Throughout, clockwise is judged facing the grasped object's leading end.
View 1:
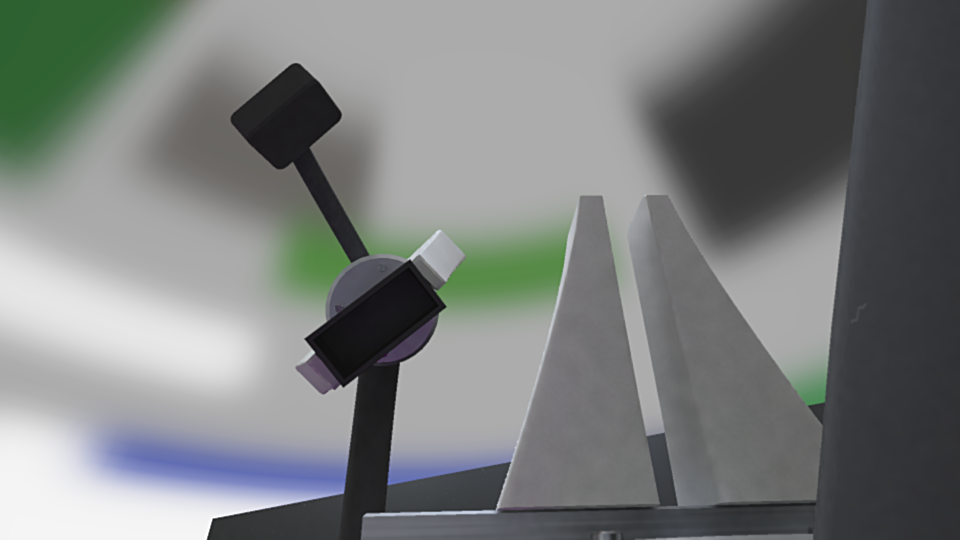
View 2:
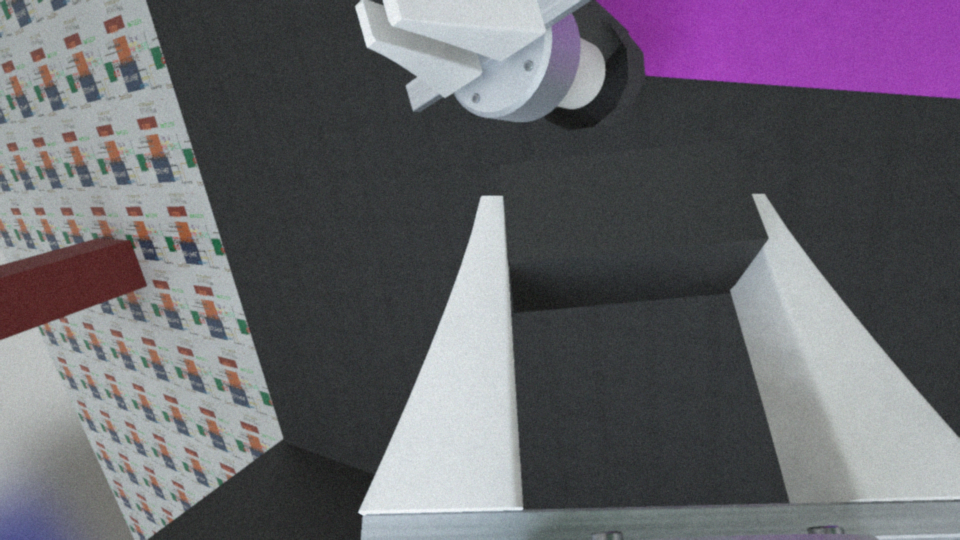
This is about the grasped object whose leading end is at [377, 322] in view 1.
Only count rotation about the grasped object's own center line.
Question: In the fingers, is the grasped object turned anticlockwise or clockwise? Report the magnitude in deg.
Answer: clockwise, 6.4 deg
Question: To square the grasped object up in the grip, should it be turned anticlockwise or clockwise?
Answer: anticlockwise
